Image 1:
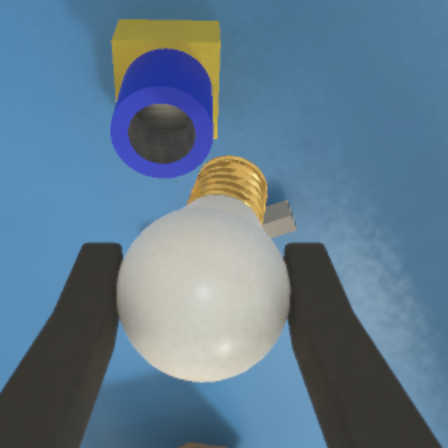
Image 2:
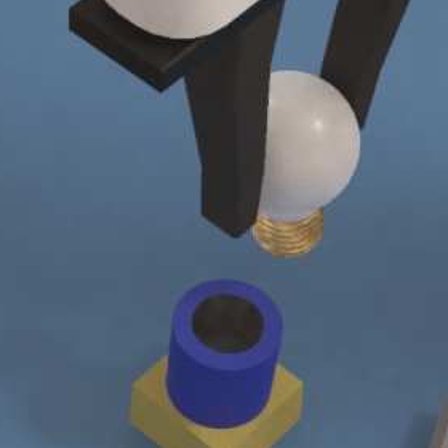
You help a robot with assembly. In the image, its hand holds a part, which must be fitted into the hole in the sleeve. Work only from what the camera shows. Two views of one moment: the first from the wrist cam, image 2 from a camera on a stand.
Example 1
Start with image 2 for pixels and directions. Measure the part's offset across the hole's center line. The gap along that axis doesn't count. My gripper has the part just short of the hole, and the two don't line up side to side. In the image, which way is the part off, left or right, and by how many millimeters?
Right, 10.3 mm
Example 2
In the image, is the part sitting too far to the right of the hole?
Yes
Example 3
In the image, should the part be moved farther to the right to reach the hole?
No
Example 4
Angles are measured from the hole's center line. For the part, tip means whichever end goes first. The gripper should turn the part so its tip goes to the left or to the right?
So the tip goes to the left.
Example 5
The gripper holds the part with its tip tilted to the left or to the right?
The tip is tilted to the right.
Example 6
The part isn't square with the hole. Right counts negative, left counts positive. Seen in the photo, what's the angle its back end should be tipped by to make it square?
-6°
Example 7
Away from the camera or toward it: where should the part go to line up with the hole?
Toward it
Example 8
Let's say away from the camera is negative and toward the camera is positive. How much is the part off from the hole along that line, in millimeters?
-14.2 mm
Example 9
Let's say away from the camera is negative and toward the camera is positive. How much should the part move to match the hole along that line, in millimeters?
+14.2 mm
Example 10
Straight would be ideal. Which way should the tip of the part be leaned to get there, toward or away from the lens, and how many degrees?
Toward the lens, 9°
